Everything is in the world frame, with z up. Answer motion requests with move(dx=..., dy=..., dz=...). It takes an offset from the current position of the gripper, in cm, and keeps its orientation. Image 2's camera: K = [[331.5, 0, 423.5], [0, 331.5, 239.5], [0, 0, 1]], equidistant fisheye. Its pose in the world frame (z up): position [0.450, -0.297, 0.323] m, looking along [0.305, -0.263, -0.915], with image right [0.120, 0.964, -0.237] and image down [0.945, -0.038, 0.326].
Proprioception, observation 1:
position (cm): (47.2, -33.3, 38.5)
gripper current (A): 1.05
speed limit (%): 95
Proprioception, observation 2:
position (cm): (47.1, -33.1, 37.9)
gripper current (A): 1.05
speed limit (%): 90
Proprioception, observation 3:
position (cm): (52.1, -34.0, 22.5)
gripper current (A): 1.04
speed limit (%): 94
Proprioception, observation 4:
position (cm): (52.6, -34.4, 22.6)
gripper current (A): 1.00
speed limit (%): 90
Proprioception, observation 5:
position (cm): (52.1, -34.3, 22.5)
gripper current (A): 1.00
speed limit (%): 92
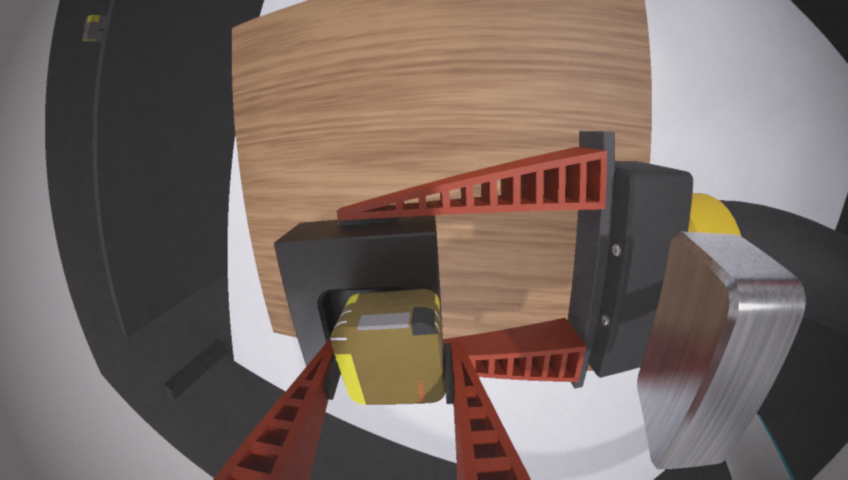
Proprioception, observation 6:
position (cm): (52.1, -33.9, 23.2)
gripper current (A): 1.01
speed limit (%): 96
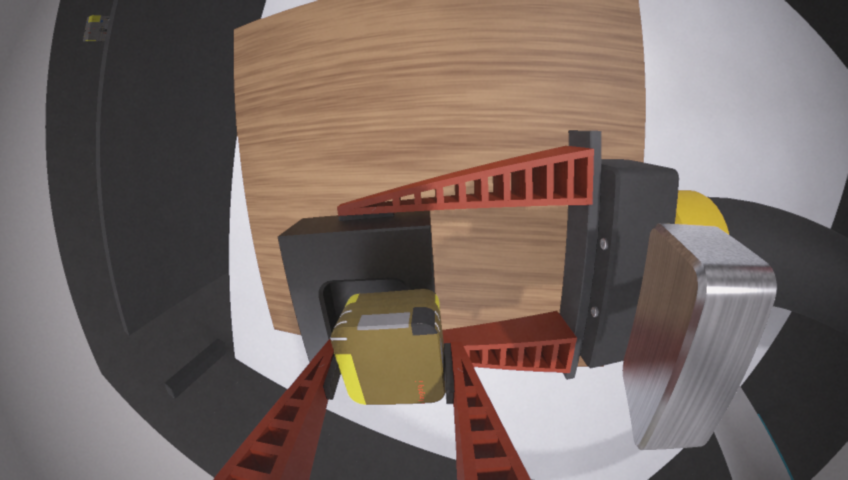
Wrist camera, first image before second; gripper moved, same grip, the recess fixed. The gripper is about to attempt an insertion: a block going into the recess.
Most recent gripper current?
1.01 A
